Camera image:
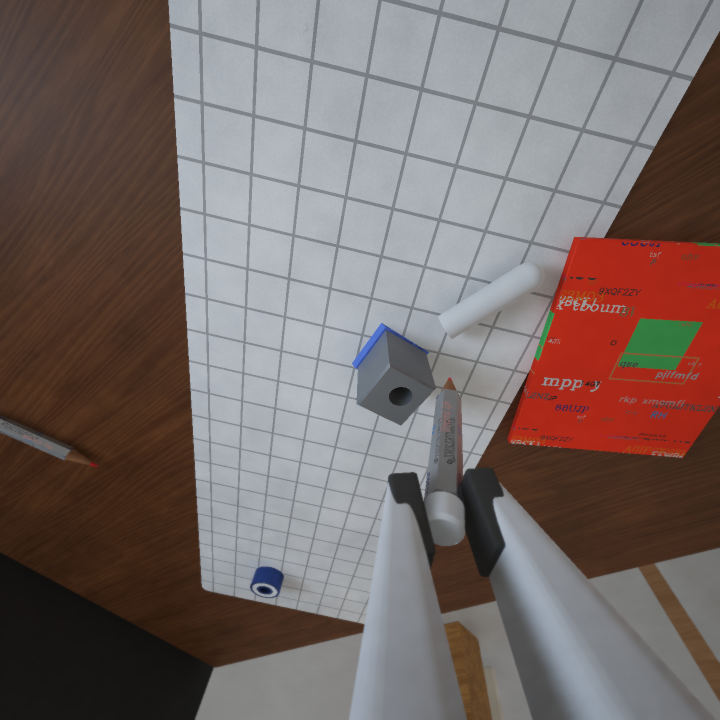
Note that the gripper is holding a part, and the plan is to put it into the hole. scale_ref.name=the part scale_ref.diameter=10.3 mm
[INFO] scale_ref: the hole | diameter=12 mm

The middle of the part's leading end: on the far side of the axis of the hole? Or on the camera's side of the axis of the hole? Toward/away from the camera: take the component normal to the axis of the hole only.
Camera's side
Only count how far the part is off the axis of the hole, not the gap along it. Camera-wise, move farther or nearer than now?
Farther
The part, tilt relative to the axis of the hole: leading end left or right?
Right
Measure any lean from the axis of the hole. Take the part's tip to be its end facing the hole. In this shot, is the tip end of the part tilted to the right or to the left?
It's tilted to the right.
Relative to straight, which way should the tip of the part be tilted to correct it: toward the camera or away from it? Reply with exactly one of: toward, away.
toward
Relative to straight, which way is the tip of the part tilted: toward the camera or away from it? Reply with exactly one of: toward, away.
away
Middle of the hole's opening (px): [400, 396]
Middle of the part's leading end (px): [449, 378]
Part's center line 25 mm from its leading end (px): [448, 402]
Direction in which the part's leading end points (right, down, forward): [0.26, -0.36, 0.90]
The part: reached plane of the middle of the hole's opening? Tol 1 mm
Yes
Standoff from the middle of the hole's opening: 0.3 mm
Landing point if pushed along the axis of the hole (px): [449, 377]
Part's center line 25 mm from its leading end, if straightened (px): [462, 413]
